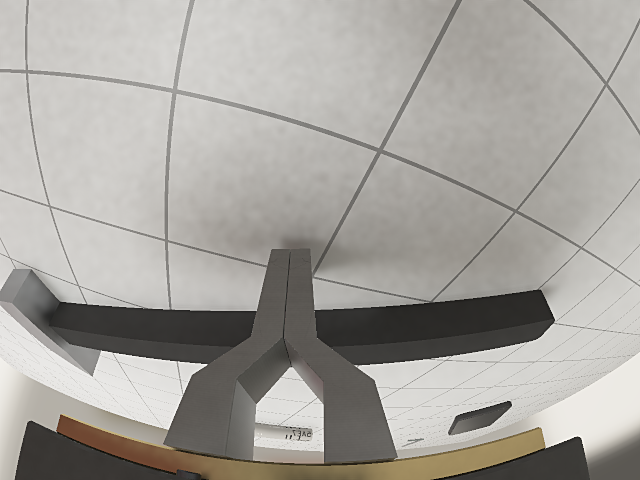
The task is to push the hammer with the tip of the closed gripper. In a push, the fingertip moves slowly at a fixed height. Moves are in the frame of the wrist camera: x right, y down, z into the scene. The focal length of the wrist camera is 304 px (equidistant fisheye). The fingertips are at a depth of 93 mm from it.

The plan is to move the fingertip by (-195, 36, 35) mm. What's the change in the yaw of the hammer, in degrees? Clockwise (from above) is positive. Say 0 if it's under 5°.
-23

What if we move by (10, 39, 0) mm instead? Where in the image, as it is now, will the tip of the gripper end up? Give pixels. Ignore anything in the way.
(325, 383)
